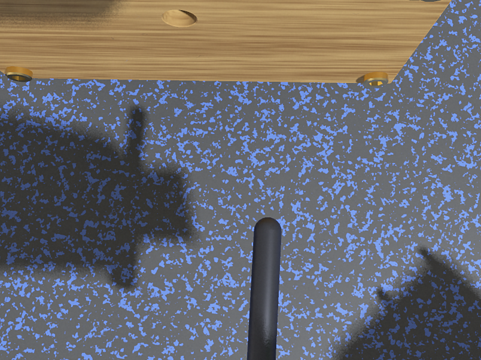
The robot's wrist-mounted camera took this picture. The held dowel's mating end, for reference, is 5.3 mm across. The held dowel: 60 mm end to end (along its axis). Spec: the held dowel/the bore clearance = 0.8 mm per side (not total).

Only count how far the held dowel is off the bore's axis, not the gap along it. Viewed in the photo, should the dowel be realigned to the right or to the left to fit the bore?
Left

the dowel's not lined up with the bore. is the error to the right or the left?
to the right

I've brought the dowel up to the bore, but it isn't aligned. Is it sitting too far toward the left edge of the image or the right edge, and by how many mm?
The right edge, 18.5 mm

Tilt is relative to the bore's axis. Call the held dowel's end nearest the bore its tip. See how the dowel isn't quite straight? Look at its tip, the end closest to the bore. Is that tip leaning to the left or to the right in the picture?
Right

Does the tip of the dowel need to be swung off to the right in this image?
No.

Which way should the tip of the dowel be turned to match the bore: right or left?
Left

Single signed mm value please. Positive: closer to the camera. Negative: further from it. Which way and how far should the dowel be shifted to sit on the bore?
-2.1

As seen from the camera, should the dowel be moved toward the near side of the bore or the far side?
far
